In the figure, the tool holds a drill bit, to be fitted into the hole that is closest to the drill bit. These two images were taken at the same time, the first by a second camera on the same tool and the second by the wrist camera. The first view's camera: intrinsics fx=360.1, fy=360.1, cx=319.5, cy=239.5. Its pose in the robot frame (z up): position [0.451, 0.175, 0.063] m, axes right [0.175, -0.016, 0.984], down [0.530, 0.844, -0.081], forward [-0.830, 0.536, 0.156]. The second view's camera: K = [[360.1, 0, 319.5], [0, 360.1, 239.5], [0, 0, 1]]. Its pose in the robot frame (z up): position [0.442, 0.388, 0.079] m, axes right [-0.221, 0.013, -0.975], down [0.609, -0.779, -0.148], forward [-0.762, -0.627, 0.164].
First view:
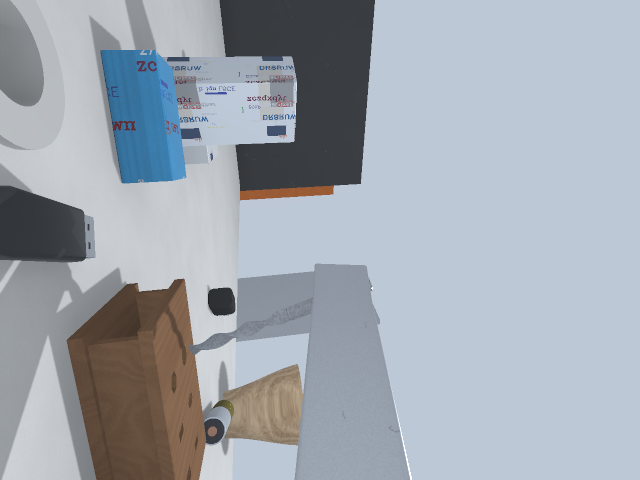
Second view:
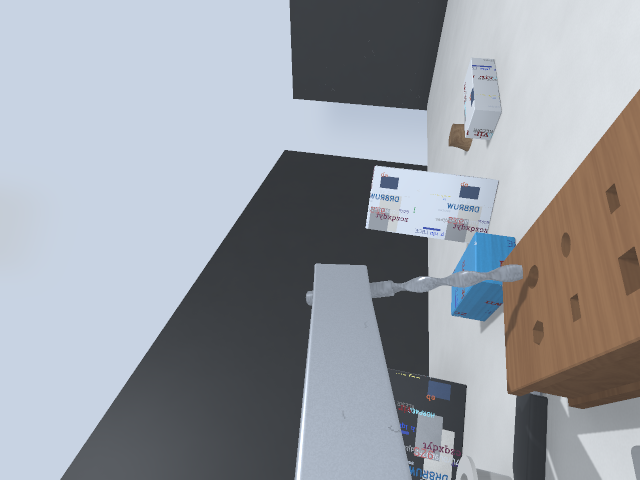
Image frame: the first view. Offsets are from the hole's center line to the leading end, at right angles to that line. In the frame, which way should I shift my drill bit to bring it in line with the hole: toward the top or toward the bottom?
bottom
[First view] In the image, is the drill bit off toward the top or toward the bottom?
Top
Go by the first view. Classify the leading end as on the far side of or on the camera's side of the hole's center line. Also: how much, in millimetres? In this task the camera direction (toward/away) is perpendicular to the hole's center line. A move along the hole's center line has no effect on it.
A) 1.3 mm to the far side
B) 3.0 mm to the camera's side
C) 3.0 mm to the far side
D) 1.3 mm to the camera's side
A
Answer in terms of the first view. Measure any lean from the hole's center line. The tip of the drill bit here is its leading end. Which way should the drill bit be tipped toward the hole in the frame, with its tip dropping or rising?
rising
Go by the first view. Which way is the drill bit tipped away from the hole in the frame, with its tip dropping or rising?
dropping
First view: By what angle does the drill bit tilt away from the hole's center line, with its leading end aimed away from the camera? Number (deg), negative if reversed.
+18
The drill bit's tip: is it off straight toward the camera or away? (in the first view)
Away, by 18°.
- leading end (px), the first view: [192, 350]
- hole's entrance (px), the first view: [184, 355]
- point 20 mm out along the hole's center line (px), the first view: [231, 349]
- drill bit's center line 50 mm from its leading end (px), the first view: [297, 310]
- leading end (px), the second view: [522, 271]
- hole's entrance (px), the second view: [533, 276]
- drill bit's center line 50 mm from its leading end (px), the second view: [383, 289]
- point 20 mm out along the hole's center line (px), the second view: [472, 267]
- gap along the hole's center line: 3.0 mm
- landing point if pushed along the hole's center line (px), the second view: [531, 273]
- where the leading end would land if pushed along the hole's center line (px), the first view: [184, 350]
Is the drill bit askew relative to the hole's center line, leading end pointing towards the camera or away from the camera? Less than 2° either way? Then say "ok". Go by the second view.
towards
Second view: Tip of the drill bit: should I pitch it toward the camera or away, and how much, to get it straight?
Away, 12°
